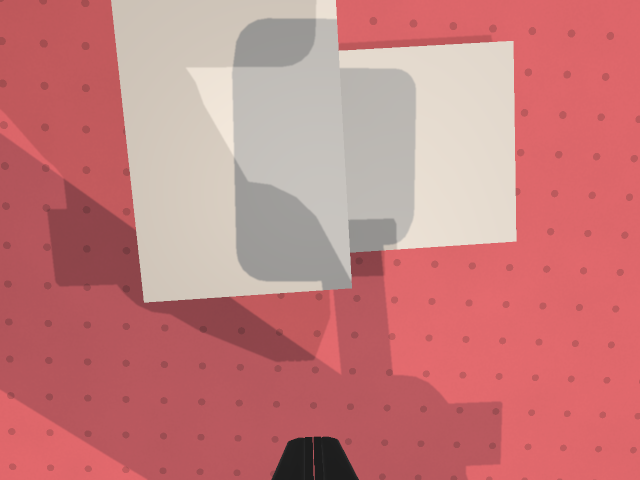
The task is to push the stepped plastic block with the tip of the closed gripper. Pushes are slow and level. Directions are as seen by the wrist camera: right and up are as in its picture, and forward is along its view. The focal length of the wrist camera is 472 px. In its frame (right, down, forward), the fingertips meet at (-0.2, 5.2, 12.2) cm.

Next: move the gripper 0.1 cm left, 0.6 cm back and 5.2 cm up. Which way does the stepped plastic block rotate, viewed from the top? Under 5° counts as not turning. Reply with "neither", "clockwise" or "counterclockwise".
neither

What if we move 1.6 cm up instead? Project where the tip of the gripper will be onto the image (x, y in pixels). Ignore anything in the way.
(313, 381)

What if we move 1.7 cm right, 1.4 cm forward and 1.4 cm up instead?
(373, 374)

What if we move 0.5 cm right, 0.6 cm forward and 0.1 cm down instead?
(330, 438)

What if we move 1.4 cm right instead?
(365, 442)
